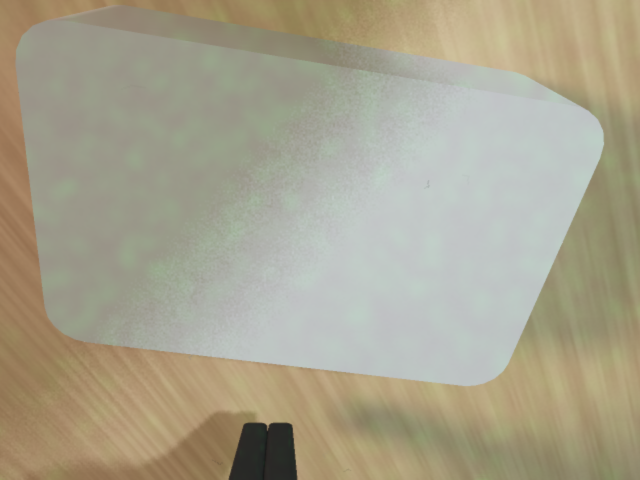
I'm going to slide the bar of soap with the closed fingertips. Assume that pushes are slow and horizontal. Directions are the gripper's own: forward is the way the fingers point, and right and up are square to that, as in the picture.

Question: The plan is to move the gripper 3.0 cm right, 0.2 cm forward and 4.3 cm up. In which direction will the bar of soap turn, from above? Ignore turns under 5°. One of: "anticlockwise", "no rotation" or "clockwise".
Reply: anticlockwise

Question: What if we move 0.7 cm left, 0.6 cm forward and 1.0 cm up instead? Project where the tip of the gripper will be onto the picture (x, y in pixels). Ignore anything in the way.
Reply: (237, 387)
